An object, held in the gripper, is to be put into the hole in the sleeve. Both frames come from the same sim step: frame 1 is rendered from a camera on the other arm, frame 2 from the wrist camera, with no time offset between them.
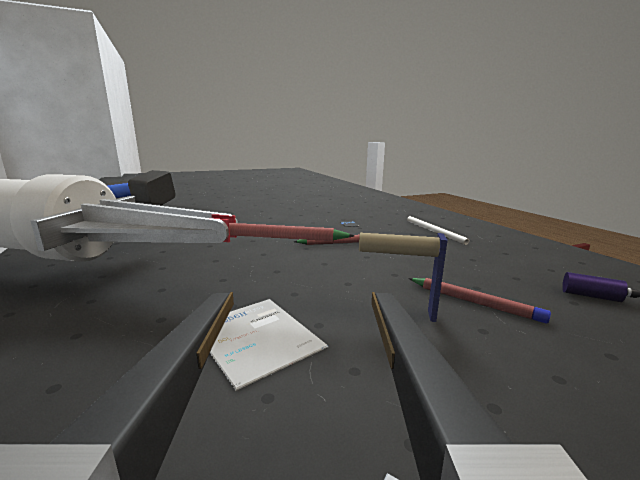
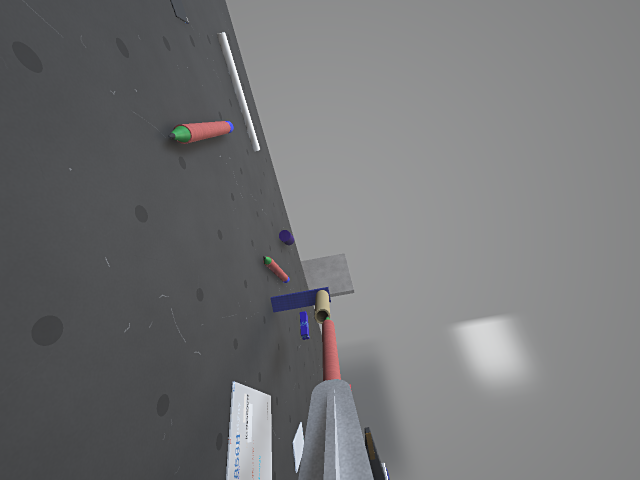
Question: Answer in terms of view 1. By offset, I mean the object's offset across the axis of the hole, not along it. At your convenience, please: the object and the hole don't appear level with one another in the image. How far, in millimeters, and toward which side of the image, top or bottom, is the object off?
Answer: Toward the top, 4.2 mm

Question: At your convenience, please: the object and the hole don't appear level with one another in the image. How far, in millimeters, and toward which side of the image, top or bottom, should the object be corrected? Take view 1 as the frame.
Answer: Toward the bottom, 4.2 mm

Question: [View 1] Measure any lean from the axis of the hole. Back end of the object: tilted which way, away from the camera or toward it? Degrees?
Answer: Toward the camera, 2°

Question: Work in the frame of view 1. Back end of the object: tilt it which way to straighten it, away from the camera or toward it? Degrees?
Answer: Away from the camera, 2°

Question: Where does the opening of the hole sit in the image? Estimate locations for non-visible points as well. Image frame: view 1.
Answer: [359, 242]

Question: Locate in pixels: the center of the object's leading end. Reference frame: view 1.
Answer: [354, 235]

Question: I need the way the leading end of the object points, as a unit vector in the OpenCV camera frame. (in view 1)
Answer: [0.99, 0.06, -0.13]

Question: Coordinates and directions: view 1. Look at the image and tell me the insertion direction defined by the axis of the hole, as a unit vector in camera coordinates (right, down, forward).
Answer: [0.98, 0.07, -0.17]

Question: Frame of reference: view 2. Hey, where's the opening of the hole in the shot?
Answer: [322, 316]

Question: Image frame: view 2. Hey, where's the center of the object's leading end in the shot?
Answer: [327, 317]

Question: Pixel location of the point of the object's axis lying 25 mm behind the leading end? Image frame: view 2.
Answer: [328, 331]

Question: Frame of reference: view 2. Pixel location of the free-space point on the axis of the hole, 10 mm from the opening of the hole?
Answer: [322, 321]

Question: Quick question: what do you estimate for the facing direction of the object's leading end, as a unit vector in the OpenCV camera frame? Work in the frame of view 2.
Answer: [0.00, -0.13, 0.99]

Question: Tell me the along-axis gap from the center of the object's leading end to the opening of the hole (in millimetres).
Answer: 3.8

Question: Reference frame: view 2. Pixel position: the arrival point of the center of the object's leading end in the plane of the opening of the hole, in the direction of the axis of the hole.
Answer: [327, 315]

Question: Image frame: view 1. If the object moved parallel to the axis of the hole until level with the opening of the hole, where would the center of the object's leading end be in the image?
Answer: [359, 236]

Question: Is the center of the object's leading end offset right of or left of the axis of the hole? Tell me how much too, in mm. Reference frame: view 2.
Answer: 4.4 mm right
